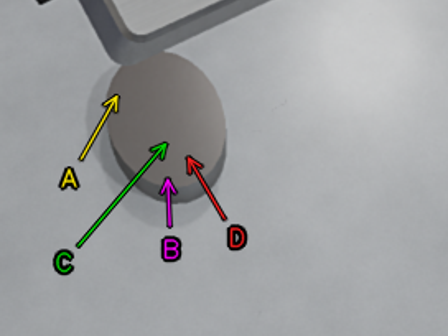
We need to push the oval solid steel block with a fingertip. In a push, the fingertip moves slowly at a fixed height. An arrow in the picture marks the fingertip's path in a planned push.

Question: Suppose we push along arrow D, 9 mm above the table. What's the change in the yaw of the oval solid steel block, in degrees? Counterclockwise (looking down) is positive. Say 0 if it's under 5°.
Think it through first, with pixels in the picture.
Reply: The push goes from (224, 218) to (188, 158).
In the picture, it goes mostly up.
The center of mass is at (166, 124).
The push's line passes through the center of mass.
Pushing up, through the center of mass, slides it with almost no turn.
Answer: 0
